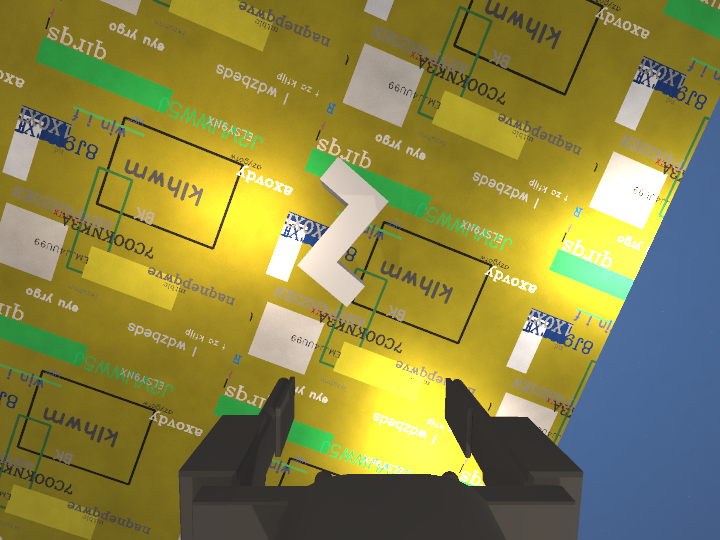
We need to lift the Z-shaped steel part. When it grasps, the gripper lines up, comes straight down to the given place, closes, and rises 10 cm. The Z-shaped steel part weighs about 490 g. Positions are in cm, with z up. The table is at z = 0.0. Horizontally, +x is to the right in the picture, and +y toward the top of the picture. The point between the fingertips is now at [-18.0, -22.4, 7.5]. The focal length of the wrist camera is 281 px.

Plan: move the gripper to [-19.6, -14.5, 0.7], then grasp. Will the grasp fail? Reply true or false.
false
